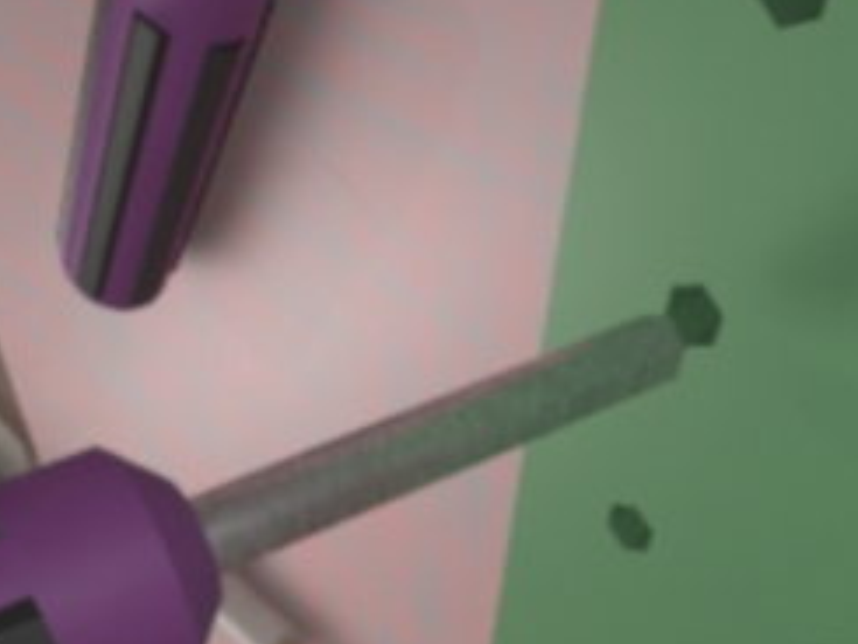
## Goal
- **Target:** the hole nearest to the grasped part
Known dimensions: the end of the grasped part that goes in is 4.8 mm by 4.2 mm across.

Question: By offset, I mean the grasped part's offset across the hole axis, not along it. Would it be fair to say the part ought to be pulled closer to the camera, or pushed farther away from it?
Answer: pushed
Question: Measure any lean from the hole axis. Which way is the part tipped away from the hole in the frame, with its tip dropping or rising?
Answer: dropping
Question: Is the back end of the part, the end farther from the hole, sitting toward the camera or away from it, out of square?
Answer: Away from it
